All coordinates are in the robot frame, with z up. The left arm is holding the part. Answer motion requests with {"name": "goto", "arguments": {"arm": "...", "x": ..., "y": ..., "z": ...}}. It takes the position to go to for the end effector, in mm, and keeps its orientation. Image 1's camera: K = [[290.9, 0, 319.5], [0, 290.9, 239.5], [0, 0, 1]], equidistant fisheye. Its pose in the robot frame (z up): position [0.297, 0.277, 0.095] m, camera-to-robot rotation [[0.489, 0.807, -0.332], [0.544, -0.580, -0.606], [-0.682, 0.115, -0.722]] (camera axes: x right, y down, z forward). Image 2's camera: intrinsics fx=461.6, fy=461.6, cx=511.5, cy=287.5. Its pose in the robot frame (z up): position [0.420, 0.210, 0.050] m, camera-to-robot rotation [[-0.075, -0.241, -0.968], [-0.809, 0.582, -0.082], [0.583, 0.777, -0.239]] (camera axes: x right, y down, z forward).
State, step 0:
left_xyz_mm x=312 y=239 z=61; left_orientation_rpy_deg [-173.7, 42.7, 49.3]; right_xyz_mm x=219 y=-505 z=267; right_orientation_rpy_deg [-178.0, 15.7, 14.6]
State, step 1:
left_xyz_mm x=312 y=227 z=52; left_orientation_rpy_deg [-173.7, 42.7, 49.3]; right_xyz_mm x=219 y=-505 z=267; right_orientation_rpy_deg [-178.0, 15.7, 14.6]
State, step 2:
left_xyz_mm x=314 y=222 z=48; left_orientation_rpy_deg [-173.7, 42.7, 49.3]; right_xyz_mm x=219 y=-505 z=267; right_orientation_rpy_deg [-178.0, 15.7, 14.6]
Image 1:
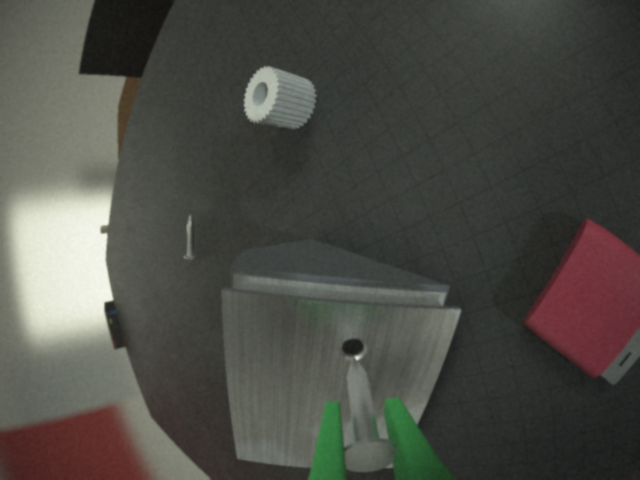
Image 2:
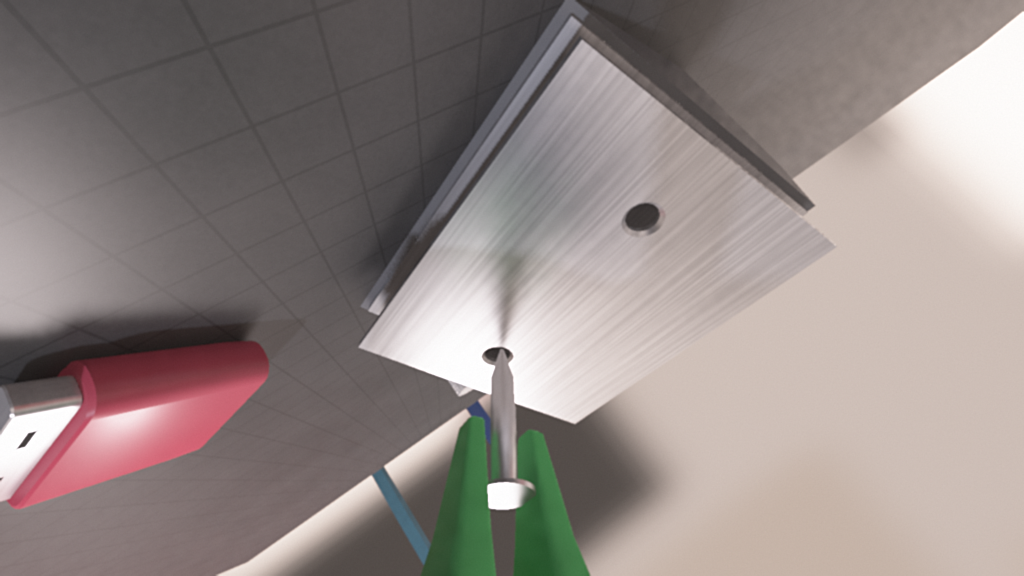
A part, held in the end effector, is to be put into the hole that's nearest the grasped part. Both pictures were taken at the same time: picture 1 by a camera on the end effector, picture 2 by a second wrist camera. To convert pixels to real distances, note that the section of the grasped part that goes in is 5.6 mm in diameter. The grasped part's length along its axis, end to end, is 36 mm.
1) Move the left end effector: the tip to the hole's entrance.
{"name": "goto", "arguments": {"arm": "left", "x": 312, "y": 224, "z": 48}}

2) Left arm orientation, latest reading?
[-173.7, 42.7, 49.3]

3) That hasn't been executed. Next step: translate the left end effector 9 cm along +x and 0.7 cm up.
{"name": "goto", "arguments": {"arm": "left", "x": 404, "y": 222, "z": 55}}
